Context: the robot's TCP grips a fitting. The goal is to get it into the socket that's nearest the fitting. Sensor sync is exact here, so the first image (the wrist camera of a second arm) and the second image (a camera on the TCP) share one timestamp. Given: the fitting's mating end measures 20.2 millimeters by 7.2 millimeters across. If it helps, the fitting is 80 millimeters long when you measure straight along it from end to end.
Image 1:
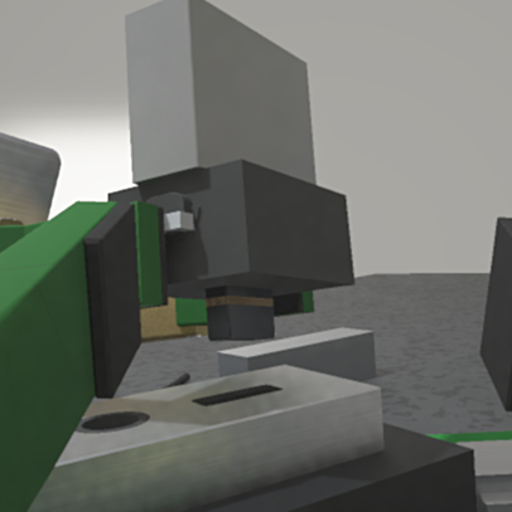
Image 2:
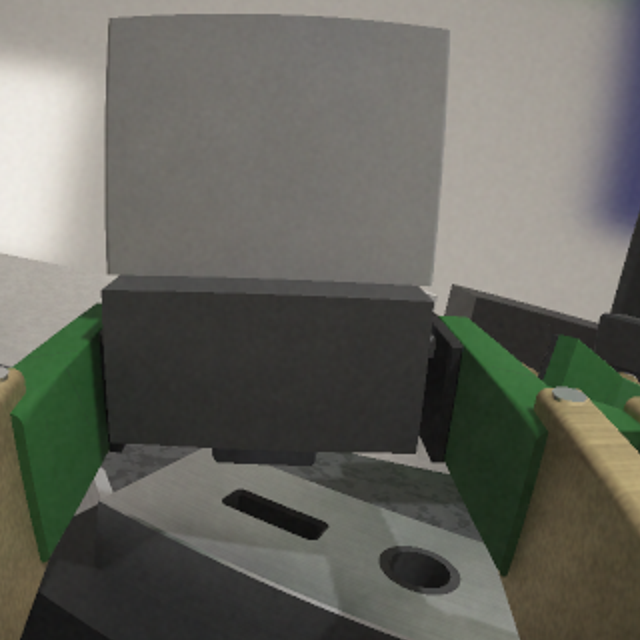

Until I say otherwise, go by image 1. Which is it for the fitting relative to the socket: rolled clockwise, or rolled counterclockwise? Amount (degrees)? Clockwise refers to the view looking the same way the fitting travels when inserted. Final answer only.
Counterclockwise, 26 degrees

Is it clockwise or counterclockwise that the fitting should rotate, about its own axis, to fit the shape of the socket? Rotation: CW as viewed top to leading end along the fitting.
Clockwise

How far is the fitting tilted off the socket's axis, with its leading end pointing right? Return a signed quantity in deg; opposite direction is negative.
0

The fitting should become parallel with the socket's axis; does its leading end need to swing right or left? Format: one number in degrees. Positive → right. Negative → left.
0

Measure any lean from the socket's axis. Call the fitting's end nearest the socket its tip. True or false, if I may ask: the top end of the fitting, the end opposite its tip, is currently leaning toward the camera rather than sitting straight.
False

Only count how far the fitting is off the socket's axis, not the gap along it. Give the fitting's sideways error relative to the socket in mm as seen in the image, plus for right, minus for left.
+2.3 mm

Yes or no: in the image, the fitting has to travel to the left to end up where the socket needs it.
Yes

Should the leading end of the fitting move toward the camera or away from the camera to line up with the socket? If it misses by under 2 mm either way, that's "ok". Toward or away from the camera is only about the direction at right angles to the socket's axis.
Toward

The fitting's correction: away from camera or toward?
Toward the camera.

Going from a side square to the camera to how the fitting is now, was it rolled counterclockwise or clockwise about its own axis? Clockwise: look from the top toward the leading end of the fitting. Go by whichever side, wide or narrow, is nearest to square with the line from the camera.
Clockwise

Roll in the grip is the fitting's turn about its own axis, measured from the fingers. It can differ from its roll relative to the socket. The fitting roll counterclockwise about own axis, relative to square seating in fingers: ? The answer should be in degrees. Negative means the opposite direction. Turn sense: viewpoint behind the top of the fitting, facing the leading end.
0
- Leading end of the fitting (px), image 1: (243, 339)
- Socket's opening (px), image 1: (237, 394)
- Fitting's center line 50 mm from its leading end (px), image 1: (230, 149)
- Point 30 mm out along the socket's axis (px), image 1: (229, 275)
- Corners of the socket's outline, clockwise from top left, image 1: (193, 400), (265, 385), (280, 389), (207, 405)
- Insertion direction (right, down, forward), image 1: [0.06, 1.00, 0.07]
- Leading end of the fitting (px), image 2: (264, 455)
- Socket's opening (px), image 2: (274, 513)
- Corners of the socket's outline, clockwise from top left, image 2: (224, 502), (241, 490), (325, 524), (312, 538)
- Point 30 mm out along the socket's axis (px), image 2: (305, 379)
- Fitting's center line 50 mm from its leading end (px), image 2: (272, 198)
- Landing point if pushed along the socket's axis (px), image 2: (252, 511)
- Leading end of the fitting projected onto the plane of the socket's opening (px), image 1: (246, 390)
